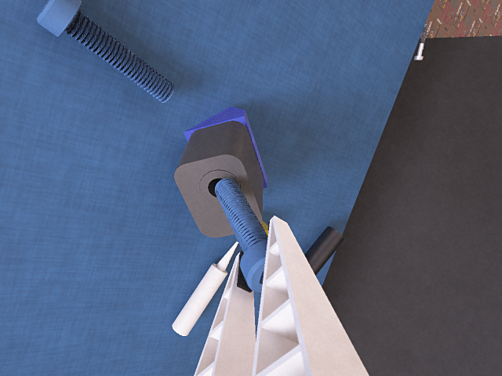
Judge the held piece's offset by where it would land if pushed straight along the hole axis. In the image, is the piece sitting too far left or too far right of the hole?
Right
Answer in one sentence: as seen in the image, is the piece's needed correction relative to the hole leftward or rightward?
Its needed correction is leftward.
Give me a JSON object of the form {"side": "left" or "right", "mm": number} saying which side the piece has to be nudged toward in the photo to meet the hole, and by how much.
{"side": "left", "mm": 4}
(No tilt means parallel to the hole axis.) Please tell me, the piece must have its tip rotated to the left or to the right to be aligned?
To the right.
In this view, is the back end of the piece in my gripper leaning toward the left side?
No
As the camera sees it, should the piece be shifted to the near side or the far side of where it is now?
the far side
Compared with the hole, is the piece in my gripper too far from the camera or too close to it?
It's too close to the camera.
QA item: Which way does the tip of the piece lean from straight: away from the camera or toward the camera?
The tip leans 7° away from the camera.
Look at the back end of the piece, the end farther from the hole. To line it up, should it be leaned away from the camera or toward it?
Away
